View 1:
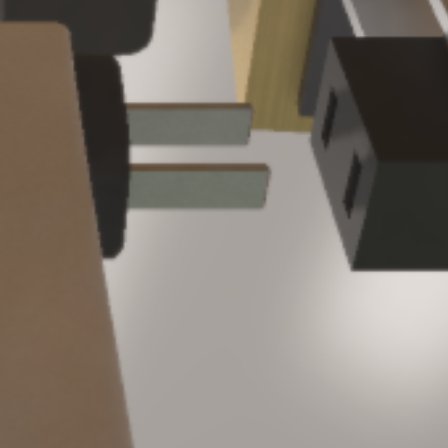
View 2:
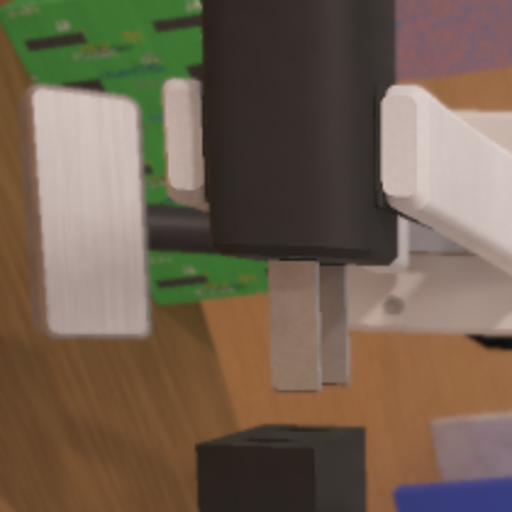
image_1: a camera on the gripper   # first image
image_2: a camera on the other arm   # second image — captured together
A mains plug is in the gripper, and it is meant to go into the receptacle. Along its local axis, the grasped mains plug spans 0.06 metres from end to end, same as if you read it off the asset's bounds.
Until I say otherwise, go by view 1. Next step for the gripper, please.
Shift the mains plug 0.05 cm toward the top of the picture and 0.97 cm toward the viewer. Then push it straight in.
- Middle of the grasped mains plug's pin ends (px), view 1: (258, 154)
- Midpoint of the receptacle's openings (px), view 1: (340, 150)
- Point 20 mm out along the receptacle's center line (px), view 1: (175, 150)
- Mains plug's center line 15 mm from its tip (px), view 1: (143, 154)
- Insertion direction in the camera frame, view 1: [1.00, 0.00, 0.00]
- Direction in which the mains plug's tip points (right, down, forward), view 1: [1.00, 0.00, 0.00]
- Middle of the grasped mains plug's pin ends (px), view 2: (313, 388)
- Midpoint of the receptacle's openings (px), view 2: (287, 434)
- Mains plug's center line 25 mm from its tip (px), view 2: (308, 209)
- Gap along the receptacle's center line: 0.78 cm
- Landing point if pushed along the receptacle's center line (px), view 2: (314, 442)
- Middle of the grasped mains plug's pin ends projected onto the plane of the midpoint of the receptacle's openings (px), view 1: (319, 154)
